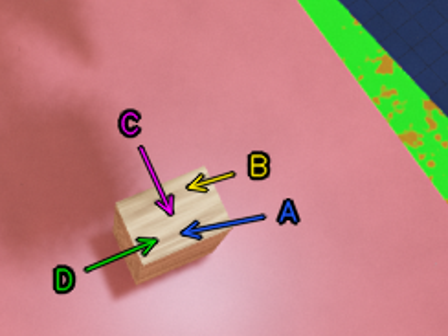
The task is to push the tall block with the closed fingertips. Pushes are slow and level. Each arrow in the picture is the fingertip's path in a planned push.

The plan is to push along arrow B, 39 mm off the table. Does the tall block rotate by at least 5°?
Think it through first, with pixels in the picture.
The push goes from (232, 174) to (189, 187).
In the picture, it goes mostly left.
The center of mass is at (168, 229).
The push's line passes above the center of mass.
Pushing left, above the center of mass, turns it counterclockwise.
Answer: Yes.
